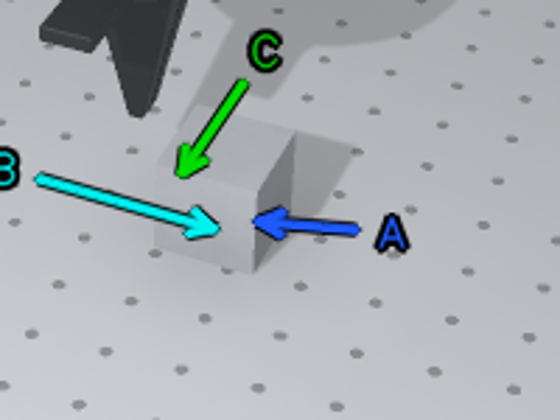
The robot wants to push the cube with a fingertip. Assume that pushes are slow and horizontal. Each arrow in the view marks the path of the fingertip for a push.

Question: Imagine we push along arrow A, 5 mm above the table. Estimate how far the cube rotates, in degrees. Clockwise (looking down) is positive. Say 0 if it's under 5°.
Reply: 0
